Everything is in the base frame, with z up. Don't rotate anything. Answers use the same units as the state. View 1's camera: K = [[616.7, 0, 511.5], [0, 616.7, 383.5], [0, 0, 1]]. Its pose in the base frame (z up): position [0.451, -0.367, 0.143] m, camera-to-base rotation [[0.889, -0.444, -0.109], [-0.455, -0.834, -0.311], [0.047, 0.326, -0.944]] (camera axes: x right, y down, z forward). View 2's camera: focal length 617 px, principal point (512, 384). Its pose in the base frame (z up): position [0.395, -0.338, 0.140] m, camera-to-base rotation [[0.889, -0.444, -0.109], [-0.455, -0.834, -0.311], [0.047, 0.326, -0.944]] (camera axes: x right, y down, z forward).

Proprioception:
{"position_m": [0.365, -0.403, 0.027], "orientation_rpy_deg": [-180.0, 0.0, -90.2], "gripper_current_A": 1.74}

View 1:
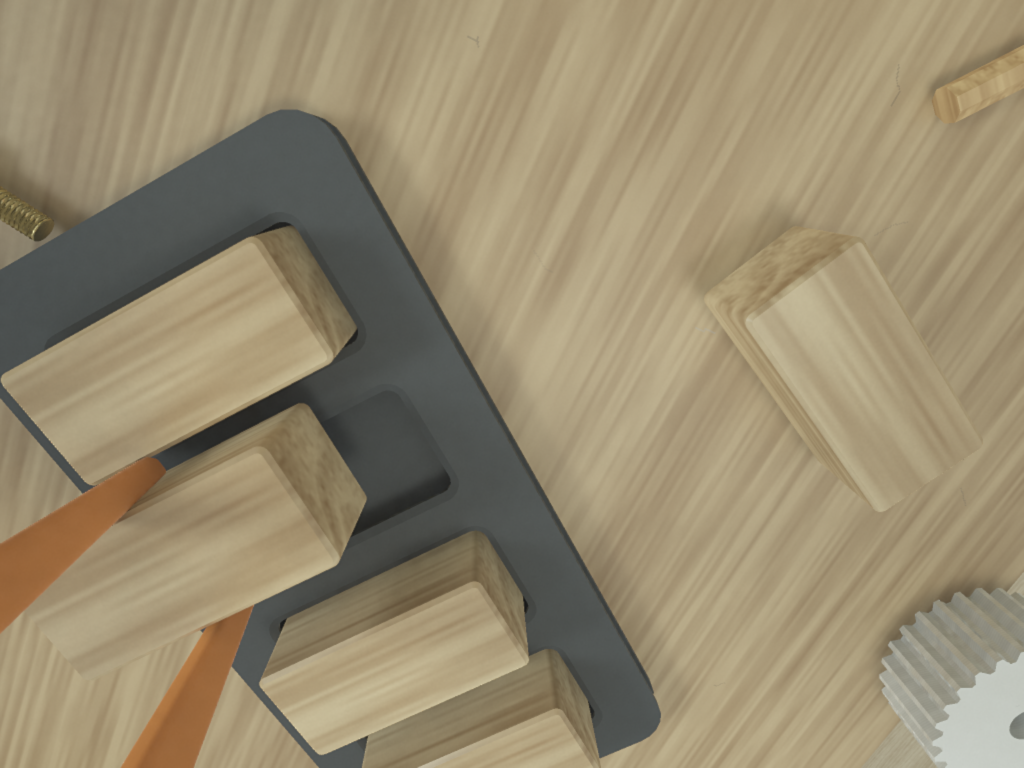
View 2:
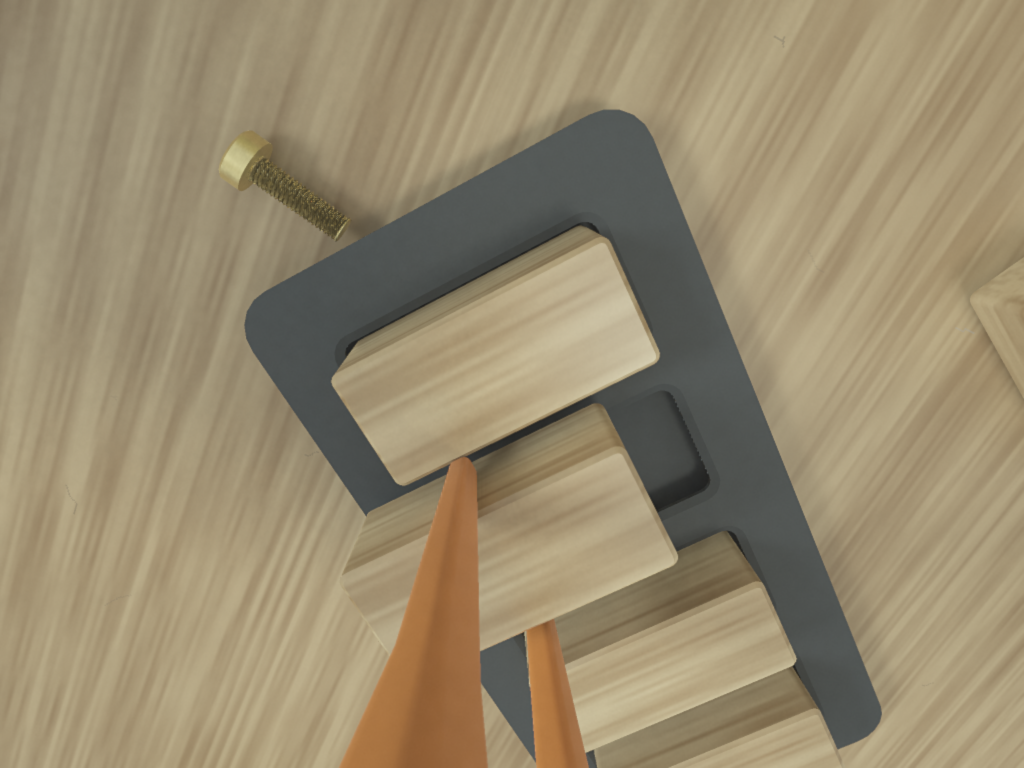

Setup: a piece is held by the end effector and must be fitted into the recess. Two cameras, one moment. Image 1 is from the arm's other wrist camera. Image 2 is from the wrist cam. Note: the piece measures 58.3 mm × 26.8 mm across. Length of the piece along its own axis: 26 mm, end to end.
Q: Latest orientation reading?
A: [-180.0, 0.0, -90.2]

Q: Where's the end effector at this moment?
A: [0.365, -0.403, 0.027]
